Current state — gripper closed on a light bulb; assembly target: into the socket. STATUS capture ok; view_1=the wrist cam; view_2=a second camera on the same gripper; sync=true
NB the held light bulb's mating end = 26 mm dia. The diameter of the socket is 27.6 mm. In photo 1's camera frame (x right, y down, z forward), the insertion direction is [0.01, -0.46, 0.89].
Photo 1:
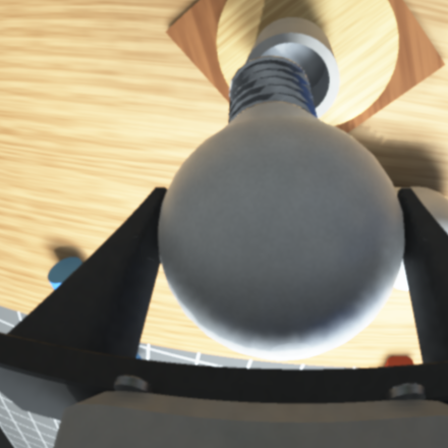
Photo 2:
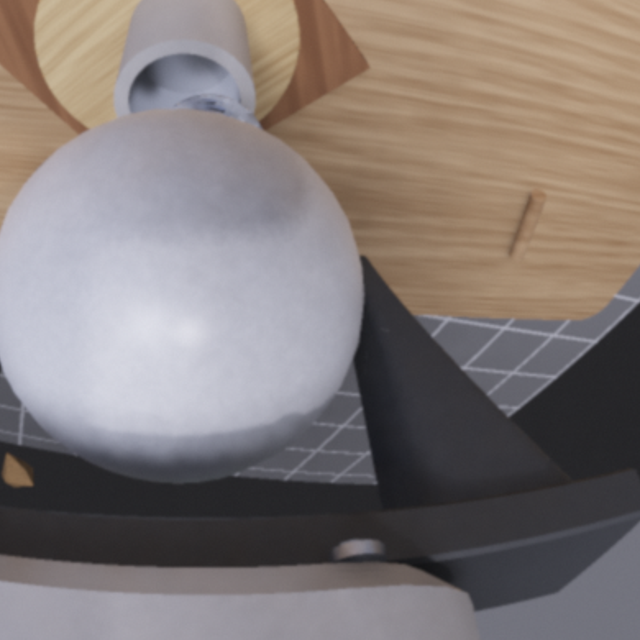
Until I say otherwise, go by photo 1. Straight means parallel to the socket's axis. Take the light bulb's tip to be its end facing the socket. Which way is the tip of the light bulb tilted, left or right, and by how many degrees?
Left, 8 degrees

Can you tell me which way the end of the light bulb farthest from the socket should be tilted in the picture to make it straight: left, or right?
Left

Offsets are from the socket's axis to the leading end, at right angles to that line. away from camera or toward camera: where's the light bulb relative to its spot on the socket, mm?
toward camera, 1.0 mm

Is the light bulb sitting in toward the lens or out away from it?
in

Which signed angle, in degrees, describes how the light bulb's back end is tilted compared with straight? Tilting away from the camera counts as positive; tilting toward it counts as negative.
+15°

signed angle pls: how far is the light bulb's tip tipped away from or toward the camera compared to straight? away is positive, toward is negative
-15°
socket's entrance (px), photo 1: (290, 80)
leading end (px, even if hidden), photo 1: (270, 88)
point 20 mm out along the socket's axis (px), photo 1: (289, 99)
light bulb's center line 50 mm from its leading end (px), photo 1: (279, 210)
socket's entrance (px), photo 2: (184, 102)
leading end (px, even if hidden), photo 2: (210, 146)
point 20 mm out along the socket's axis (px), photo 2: (182, 153)
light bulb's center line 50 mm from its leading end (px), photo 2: (182, 267)
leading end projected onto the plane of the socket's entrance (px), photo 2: (210, 109)
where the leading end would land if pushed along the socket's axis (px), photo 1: (272, 75)
